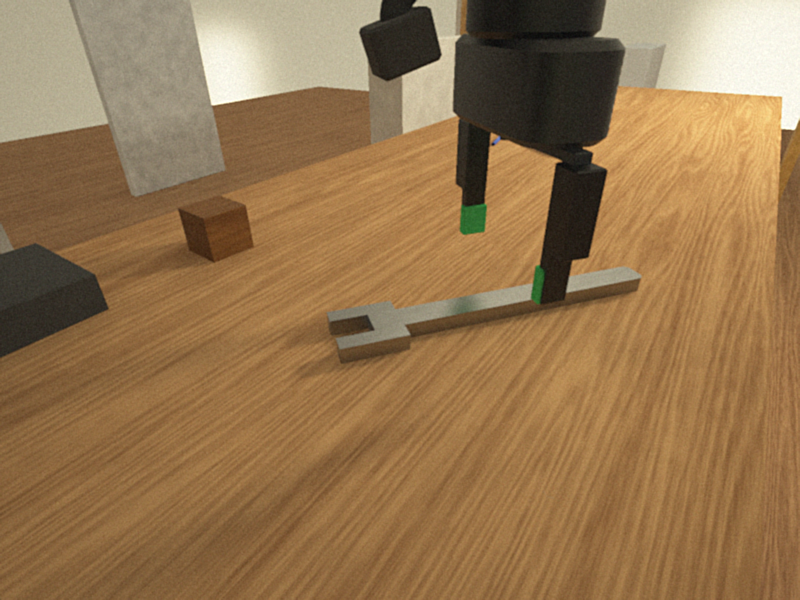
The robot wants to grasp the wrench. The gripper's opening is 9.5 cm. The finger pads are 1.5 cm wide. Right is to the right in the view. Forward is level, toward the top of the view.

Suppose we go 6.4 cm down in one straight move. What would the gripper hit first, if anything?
The table
